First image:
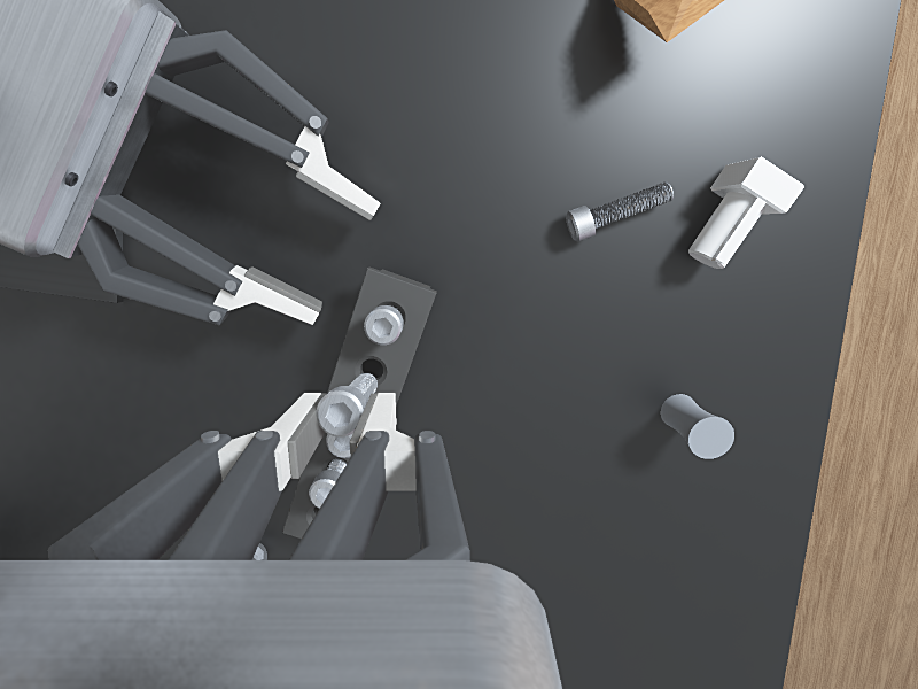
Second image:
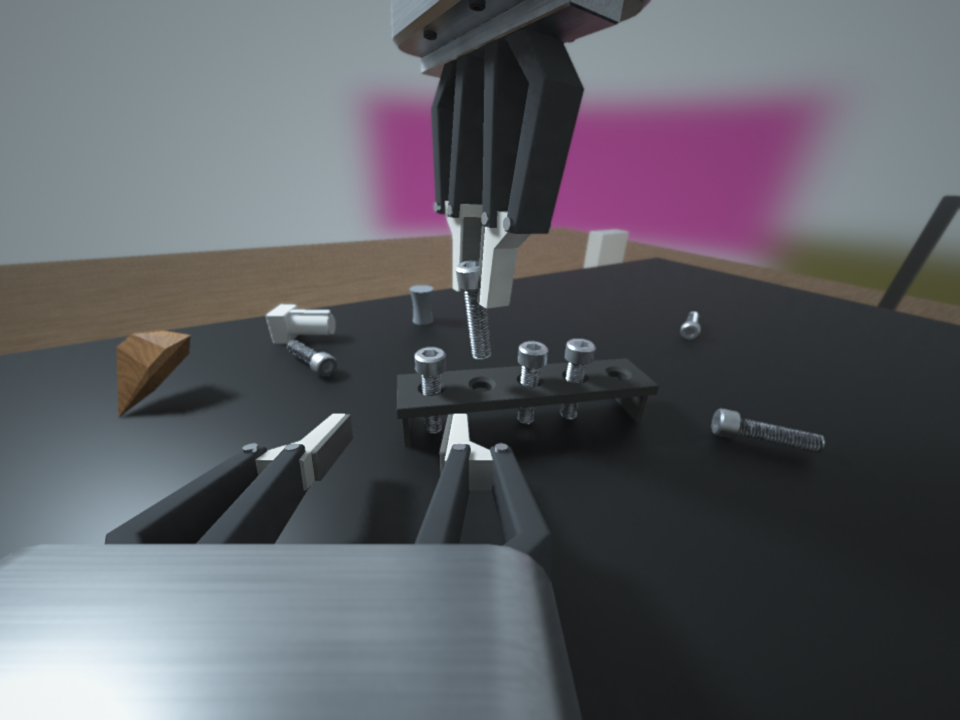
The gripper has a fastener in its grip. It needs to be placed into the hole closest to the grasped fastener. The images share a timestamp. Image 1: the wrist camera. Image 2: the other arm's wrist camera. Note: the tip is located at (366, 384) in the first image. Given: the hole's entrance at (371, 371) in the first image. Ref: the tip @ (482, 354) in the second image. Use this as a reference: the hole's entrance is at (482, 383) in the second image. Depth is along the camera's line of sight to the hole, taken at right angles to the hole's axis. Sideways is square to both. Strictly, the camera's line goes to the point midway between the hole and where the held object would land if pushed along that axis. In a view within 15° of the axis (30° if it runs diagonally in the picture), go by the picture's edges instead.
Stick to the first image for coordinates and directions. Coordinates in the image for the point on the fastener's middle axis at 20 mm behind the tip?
(357, 394)
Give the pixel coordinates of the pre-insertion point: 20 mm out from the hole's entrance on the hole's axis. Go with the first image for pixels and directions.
(362, 386)
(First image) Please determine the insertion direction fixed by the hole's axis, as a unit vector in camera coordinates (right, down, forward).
[0.00, -0.21, 0.98]
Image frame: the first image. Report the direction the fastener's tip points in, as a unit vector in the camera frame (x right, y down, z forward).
[-0.01, -0.07, 1.00]
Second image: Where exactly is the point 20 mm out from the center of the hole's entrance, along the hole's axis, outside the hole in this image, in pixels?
(483, 351)
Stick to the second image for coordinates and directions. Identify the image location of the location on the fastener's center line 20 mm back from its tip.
(478, 320)
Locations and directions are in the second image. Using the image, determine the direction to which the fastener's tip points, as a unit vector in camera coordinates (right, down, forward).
[0.10, 0.84, 0.53]
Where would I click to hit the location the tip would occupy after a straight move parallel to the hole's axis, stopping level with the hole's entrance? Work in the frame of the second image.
(481, 382)
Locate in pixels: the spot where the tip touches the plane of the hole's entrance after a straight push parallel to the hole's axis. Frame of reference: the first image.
(373, 371)
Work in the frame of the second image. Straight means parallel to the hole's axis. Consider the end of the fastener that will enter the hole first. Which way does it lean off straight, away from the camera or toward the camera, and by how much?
Away from the camera, 4°
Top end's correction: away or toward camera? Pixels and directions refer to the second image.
away
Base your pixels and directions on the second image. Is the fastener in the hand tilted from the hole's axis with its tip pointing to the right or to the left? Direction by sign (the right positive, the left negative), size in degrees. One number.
7
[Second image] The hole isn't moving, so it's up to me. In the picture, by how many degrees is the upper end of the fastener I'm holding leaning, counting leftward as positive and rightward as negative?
7°
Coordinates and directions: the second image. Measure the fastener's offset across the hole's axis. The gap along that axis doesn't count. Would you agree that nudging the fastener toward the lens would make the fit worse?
No
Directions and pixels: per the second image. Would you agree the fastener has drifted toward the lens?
No
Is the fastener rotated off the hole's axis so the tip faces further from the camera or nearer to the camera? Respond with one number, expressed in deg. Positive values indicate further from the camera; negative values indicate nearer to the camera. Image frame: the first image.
7
